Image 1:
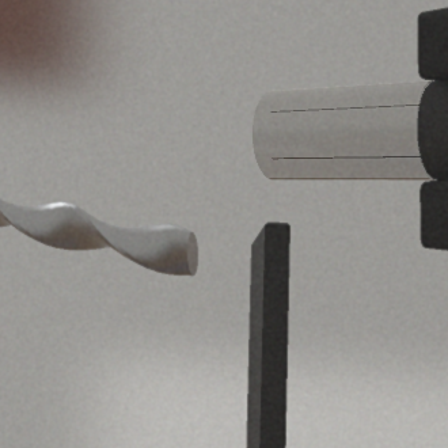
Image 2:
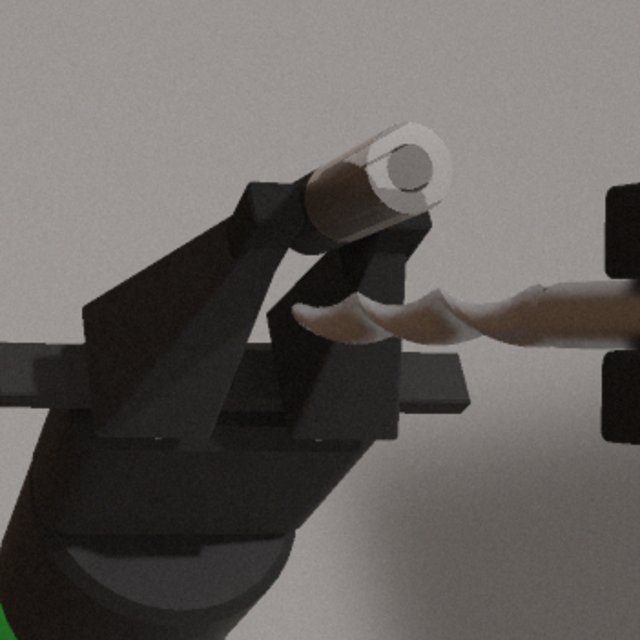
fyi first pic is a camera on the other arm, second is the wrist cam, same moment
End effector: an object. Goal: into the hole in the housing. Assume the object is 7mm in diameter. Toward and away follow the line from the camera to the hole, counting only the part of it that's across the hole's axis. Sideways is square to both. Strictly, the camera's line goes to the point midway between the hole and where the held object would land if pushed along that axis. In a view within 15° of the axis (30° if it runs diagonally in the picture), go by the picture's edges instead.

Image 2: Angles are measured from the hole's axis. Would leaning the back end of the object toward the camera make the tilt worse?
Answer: No

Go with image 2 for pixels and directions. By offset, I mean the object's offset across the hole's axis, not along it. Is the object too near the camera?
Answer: Yes

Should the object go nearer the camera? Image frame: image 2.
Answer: No

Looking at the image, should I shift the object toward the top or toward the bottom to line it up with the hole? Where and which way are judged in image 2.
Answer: Shift it toward the top of the image.

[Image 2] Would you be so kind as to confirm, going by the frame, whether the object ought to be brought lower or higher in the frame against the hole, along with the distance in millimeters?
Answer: Higher, 14.9 mm

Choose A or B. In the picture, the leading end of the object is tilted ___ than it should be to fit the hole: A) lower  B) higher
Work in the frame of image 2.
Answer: B

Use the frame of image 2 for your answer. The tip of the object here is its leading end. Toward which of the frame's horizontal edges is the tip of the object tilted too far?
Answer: Toward the top edge

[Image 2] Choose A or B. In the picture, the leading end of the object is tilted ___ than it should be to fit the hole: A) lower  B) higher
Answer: B
